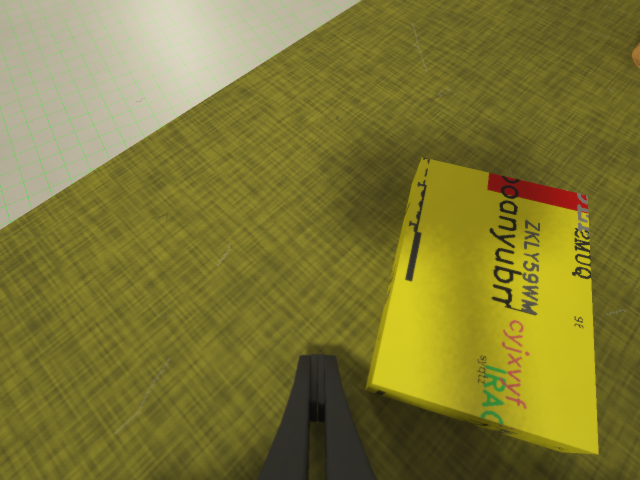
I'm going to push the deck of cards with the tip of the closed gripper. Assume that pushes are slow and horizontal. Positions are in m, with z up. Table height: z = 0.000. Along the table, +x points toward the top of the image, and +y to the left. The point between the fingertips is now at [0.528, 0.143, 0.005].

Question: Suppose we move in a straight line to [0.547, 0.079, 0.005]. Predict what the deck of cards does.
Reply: It slides, and turns counterclockwise by about 35° (seen from above).

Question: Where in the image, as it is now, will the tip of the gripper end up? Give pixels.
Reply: [496, 307]

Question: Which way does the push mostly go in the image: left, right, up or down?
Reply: right

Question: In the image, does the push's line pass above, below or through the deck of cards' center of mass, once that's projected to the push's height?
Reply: Below it
